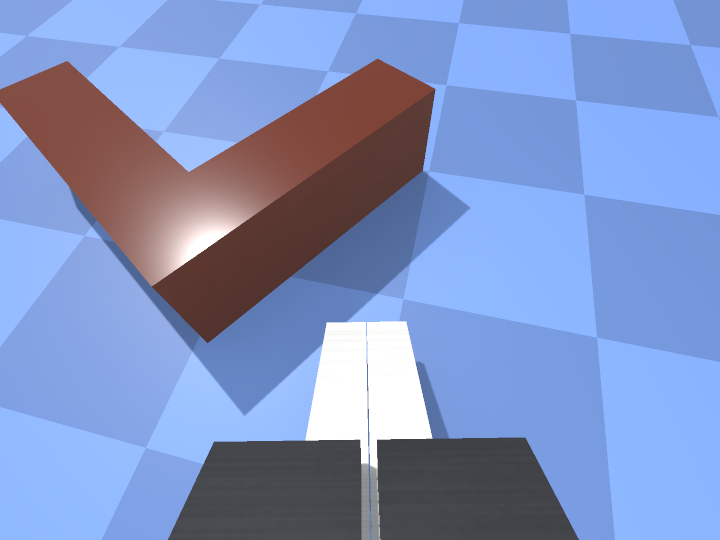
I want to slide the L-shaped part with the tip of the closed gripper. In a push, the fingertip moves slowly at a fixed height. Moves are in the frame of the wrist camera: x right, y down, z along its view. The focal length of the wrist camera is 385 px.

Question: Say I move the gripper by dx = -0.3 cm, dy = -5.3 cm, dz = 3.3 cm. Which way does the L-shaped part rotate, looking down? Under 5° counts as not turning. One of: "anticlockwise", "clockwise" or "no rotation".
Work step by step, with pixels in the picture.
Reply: The push goes from (366, 340) to (356, 164).
In the picture, it goes mostly up.
The center of mass is at (214, 182). Projected to the push's height, it's at (223, 202).
The push's line passes right of the center of mass.
Pushing up, right of the center of mass, turns it counterclockwise.
Answer: anticlockwise
